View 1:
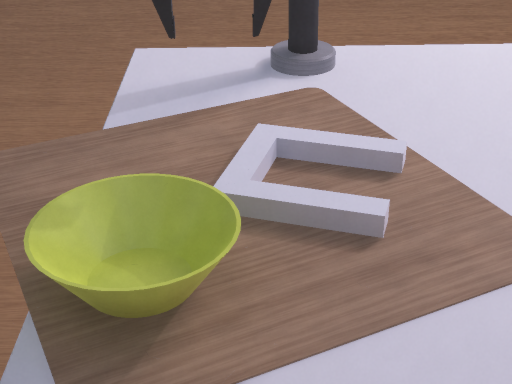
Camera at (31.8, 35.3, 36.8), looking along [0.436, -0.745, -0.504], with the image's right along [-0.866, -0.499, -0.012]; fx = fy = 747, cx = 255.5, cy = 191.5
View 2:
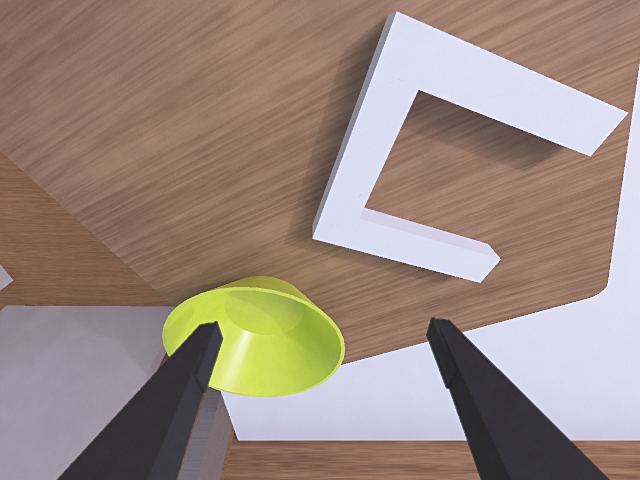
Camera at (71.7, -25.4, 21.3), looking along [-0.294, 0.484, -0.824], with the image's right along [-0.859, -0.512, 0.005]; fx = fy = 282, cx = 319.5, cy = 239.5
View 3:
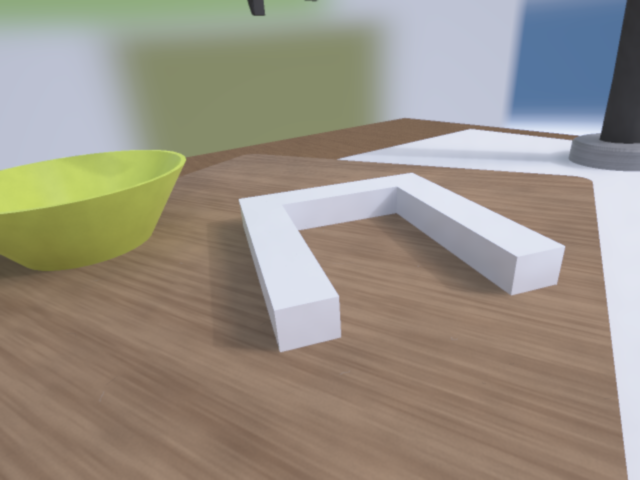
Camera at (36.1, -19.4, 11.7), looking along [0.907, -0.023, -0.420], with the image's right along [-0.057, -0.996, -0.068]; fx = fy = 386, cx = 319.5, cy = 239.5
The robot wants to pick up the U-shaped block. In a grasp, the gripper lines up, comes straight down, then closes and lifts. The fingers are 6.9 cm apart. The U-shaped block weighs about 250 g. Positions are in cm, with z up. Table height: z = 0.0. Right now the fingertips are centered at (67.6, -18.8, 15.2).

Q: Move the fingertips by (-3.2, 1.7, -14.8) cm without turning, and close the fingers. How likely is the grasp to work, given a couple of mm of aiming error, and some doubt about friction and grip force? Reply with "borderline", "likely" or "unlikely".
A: likely

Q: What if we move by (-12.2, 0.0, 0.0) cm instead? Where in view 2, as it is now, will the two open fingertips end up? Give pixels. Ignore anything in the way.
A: (475, 416) and (626, 413)

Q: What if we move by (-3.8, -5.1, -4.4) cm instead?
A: (382, 202) and (549, 198)

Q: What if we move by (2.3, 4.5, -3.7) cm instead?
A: (167, 302) and (306, 299)

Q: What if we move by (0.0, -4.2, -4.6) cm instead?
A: (290, 174) and (466, 170)

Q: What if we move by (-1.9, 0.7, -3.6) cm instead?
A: (277, 288) and (424, 285)

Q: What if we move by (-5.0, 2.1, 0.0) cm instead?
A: (318, 396) and (482, 393)

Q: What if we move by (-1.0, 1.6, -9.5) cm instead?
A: (269, 227) and (375, 225)

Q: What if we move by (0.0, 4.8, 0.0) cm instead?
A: (181, 394) and (346, 391)
